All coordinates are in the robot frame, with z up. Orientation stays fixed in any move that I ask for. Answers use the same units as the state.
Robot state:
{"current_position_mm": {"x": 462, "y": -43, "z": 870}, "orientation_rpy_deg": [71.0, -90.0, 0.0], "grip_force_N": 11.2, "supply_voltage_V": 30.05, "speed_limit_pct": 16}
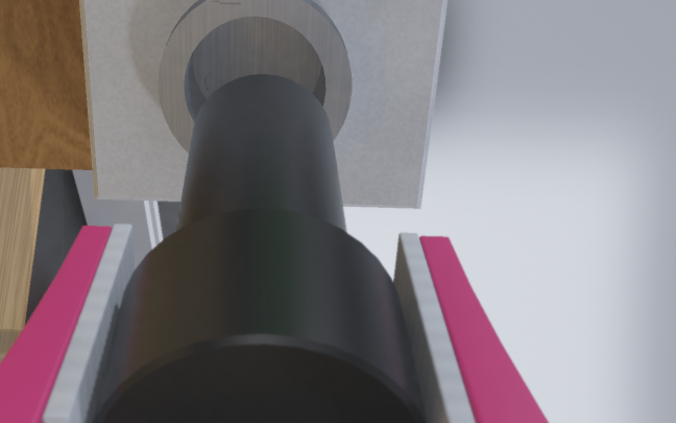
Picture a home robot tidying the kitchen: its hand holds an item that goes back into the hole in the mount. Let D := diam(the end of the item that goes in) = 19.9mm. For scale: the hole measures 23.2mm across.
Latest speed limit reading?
16%
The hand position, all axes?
{"x": 462, "y": -43, "z": 870}
